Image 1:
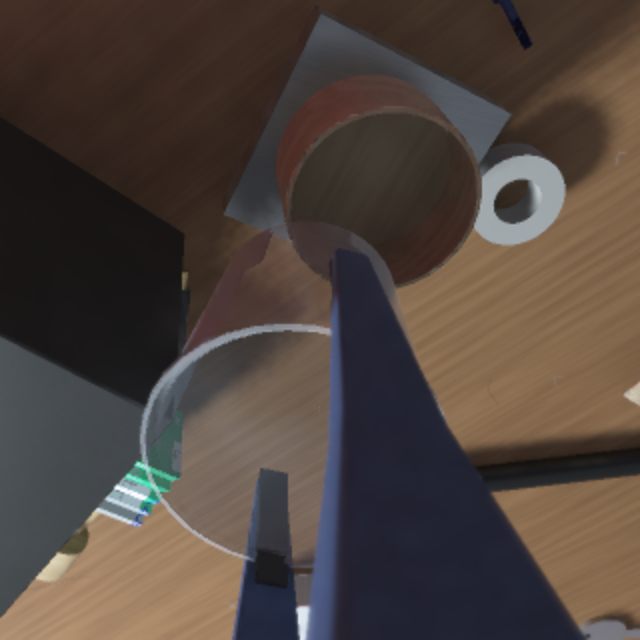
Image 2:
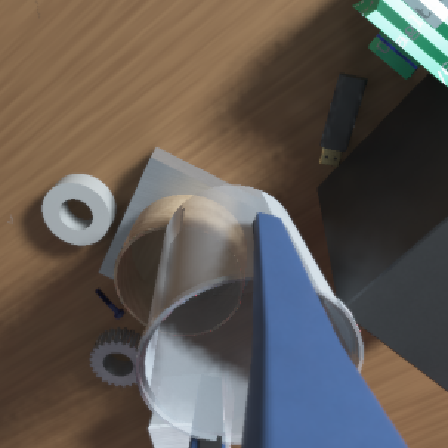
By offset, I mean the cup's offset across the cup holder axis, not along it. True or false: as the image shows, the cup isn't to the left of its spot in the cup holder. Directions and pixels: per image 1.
False
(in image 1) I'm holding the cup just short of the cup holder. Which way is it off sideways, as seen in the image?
Left.
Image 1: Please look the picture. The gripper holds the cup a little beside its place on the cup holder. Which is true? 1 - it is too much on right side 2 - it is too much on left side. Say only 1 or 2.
2
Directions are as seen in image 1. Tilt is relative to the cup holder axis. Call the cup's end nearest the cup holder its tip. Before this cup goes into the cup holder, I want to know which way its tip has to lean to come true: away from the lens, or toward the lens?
Toward the lens
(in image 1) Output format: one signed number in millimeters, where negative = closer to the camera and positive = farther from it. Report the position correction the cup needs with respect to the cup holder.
-15.6
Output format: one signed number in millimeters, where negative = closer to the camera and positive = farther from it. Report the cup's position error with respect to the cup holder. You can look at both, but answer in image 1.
15.6
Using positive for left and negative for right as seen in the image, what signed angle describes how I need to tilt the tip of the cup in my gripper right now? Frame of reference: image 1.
7.3°
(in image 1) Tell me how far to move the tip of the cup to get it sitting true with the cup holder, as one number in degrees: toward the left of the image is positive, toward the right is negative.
7.3°
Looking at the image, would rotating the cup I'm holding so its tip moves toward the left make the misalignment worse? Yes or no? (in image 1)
No
